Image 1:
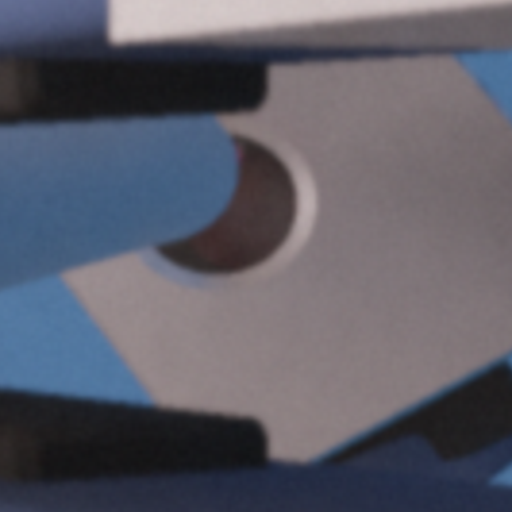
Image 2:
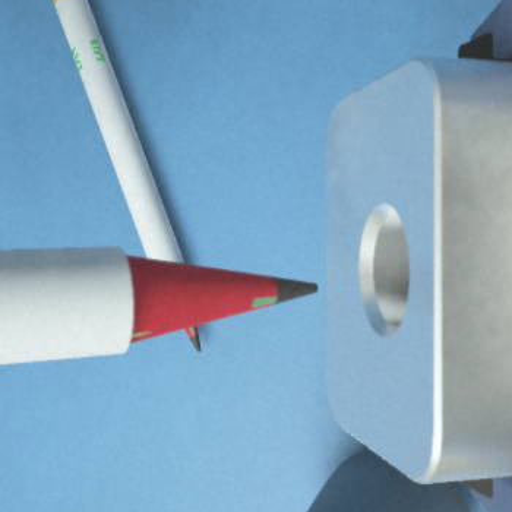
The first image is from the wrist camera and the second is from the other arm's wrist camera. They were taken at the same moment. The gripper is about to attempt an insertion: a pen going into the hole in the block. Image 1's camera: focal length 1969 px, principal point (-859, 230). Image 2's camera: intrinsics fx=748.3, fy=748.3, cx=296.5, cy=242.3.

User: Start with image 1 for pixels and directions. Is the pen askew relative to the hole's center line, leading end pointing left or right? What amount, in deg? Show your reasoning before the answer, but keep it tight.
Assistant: Leading end at (237, 152)
50 mm back along its center line: (18, 195)
If it were straight, that would be at (176, 117)
The difference has a component of 160.3 px left
At about 18.53 px/mm, that's 160.3 / 18.53 = 8.7 mm
Its back end leans asin(8.7 / 50) = 10° that way, so its leading end points right
Final answer: 10° right
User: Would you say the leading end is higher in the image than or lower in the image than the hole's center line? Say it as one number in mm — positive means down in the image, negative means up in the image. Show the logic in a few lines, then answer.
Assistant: Leading end at (237, 152), hole at (214, 203)
Gap along the axis ≈ 6.3 mm
Pushed straight in, it lands at (243, 155)
Its miss has a component of 47.7 px up in the image
Scale that way ≈ 12.12 px/mm
Offset = 47.7 / 12.12 = 3.9 mm
Final answer: -3.9
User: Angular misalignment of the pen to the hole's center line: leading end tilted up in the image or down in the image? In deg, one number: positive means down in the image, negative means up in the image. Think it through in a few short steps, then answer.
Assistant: Leading end at (237, 152)
50 mm back along its center line: (18, 195)
If it were straight, that would be at (176, 117)
The difference has a component of 73.9 px down in the image
At about 16.79 px/mm, that's 73.9 / 16.79 = 4.4 mm
Its back end leans asin(4.4 / 50) = 5° that way, so its leading end points up in the image
Final answer: -5
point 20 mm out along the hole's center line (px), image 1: (192, 198)
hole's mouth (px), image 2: (382, 270)
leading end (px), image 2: (315, 288)
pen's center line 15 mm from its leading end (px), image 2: (186, 295)
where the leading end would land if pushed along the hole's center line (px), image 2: (369, 287)
